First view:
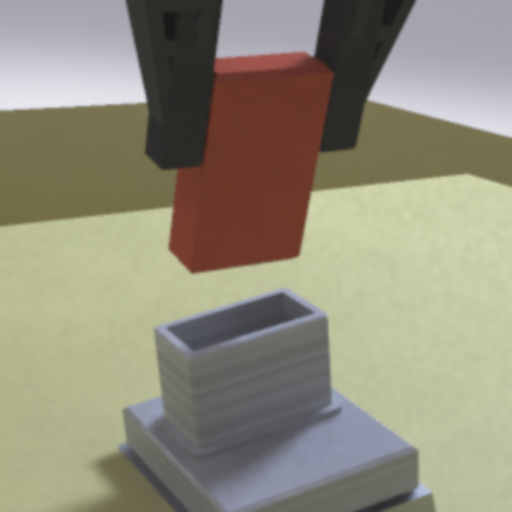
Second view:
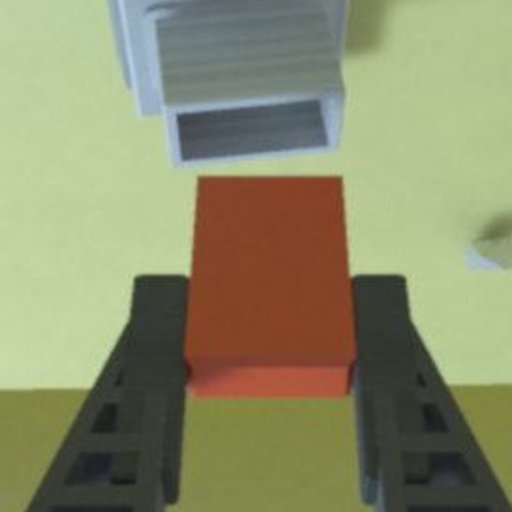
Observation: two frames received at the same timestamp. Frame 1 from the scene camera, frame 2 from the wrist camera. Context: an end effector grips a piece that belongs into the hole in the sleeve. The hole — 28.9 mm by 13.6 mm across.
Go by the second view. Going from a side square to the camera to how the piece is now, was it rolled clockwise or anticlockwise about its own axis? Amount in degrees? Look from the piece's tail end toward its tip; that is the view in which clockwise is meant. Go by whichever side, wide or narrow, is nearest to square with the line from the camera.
0°
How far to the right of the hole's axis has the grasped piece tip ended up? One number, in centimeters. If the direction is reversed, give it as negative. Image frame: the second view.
0.1
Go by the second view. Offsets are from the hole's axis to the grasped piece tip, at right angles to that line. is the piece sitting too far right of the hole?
yes
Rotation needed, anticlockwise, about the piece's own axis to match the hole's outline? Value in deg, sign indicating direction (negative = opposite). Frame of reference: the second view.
0
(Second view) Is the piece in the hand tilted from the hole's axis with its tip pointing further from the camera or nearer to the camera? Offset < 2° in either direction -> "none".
further
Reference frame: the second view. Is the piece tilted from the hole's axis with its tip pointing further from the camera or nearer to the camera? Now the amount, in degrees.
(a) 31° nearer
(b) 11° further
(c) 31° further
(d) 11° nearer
b
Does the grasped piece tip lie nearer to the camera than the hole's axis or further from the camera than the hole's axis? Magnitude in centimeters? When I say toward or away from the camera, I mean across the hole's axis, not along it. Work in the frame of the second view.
nearer, 0.1 cm
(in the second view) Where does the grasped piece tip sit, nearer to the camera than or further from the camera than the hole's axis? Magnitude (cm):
nearer, 0.1 cm
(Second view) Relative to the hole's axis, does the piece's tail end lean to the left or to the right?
left
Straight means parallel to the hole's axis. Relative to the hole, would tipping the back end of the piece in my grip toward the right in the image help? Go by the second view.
Yes
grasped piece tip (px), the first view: (233, 257)
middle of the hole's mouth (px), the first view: (239, 320)
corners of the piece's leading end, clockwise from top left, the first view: (175, 256), (272, 242), (290, 259), (191, 274)
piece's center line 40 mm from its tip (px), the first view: (261, 71)
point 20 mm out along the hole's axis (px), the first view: (232, 232)
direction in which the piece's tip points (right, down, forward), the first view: [-0.07, 0.84, 0.53]
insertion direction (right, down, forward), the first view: [0.13, 0.89, 0.43]
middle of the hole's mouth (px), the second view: (255, 130)
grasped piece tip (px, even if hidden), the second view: (270, 191)
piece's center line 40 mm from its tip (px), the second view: (270, 373)
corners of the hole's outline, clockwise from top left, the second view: (175, 113), (334, 97), (329, 146), (181, 161)
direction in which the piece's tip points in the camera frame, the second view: [0.00, -0.78, 0.63]
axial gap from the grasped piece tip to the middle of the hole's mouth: 1.5 cm
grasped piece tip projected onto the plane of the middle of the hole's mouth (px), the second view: (258, 127)
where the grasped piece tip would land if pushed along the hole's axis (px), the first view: (238, 322)
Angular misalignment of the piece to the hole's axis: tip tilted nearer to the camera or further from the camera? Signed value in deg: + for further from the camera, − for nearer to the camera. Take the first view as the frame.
6
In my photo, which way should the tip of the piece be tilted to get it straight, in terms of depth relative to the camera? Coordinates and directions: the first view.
Toward the camera
